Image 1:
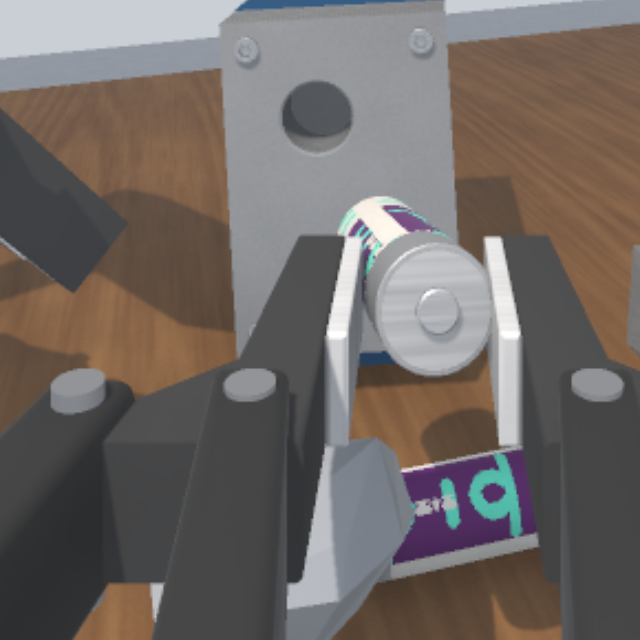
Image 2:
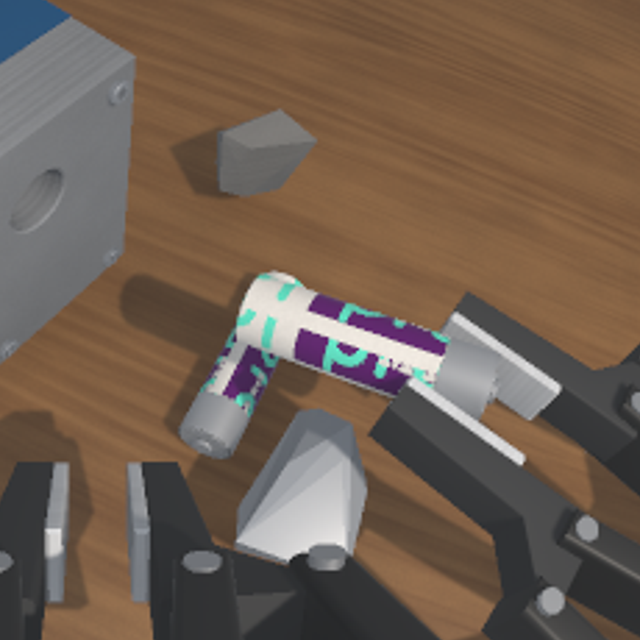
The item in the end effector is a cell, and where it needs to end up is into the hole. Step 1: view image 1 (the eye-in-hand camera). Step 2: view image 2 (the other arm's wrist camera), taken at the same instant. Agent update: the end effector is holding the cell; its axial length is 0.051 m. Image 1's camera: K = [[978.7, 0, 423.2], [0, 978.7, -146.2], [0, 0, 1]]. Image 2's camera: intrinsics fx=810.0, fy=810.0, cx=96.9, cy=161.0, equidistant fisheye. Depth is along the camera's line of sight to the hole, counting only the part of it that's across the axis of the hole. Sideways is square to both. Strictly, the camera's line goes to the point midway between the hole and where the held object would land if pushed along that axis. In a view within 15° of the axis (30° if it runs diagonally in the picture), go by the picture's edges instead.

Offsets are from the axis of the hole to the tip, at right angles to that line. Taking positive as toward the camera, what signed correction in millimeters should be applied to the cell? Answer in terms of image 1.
+4.5 mm
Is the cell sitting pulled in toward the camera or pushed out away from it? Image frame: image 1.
Pushed out away from the camera, 4.5 mm.
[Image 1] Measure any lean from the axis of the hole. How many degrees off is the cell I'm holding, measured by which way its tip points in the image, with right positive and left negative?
-7°
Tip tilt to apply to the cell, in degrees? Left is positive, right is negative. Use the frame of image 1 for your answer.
-7°
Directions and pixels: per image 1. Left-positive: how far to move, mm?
16.6 mm
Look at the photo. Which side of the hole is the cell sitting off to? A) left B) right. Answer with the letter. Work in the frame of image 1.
B
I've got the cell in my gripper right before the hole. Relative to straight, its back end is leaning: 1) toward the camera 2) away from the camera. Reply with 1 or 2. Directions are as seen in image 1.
1
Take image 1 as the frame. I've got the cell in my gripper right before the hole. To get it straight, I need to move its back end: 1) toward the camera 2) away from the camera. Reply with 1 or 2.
2
